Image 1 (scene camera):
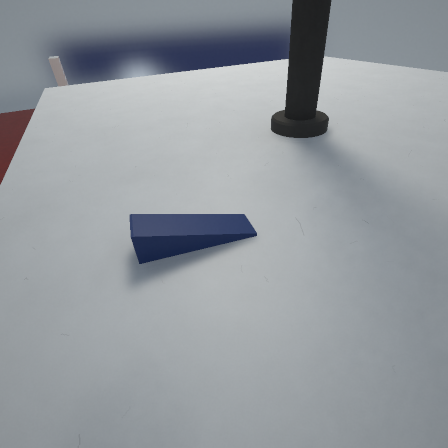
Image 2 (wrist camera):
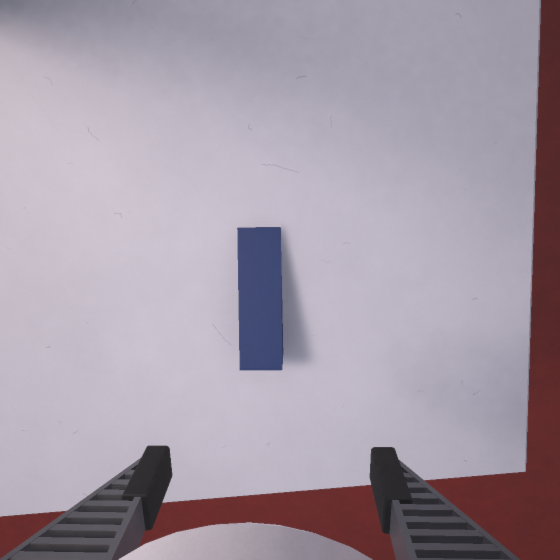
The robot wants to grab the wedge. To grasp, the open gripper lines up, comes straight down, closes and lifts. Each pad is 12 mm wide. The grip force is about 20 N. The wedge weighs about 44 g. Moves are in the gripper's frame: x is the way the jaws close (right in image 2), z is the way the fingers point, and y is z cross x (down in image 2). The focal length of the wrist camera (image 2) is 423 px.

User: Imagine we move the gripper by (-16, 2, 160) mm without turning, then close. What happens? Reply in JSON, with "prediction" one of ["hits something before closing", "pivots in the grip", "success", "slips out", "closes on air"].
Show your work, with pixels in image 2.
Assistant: Open fingertips: (210, 315) and (311, 314)
Their height above the table: 10 mm
Way in: clear.
The fingers overlap it by 10 mm from their tips.
Width at the pads: 30 mm
Once gripped, the pads press on it head-on.
Weight: about 44 g
Center of mass: (261, 314), 0 mm horizontally from the middle of where it's gripped
The pads can hold that.
Answer: {"prediction": "success"}

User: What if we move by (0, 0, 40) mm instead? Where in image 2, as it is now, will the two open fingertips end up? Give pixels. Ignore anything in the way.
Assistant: (194, 402) and (355, 403)

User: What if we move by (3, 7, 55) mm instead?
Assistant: (208, 399) and (356, 399)
